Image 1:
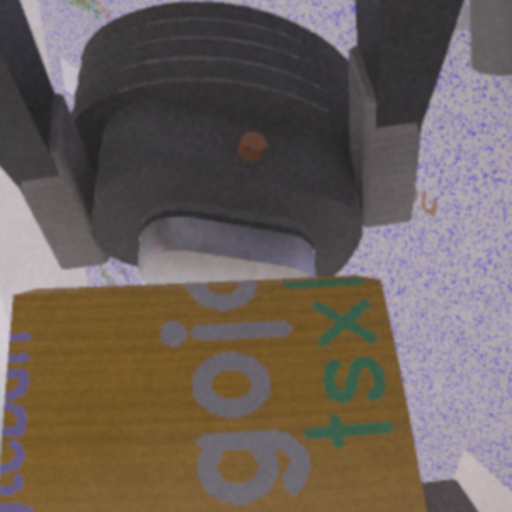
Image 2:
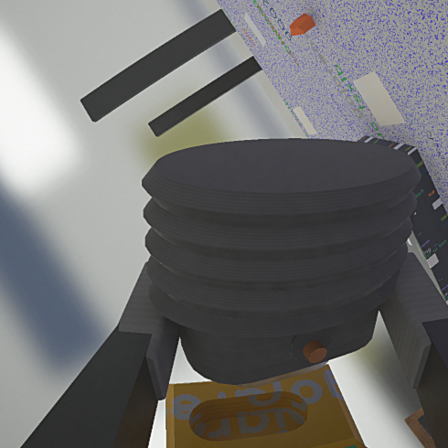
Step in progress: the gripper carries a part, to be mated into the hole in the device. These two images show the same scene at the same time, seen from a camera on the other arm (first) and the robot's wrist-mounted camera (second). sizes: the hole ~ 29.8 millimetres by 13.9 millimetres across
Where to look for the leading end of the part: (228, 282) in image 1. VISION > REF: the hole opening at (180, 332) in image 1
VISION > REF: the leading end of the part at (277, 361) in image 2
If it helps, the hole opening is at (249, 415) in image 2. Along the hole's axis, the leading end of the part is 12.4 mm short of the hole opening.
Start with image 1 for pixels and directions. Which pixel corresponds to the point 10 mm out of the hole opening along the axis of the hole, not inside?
(177, 273)

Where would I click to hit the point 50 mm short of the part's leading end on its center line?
(223, 79)

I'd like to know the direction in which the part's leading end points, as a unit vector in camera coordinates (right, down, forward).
[-0.07, 0.78, -0.62]

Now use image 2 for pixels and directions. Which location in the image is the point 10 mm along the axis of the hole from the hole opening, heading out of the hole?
(247, 392)

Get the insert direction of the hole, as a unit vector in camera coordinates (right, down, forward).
[0.03, 0.97, 0.24]

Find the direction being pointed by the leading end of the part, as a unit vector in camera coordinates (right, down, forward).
[-0.04, 0.98, 0.19]

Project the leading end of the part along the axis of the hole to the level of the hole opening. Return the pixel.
(276, 392)

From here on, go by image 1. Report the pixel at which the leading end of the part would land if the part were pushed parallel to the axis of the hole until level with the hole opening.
(235, 351)

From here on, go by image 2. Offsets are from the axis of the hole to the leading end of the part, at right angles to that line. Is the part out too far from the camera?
Yes

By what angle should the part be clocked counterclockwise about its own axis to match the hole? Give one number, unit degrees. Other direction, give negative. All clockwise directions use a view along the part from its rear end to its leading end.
-13

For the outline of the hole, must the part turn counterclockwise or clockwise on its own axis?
clockwise

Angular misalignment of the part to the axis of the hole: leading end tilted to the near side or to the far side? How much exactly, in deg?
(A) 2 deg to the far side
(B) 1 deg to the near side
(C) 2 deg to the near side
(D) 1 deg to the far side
C

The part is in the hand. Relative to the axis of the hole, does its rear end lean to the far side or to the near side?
far side

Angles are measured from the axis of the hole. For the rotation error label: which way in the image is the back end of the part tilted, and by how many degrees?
Right, 4°

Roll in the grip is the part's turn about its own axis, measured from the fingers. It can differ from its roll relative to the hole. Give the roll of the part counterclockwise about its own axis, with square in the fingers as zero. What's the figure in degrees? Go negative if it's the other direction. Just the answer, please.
23
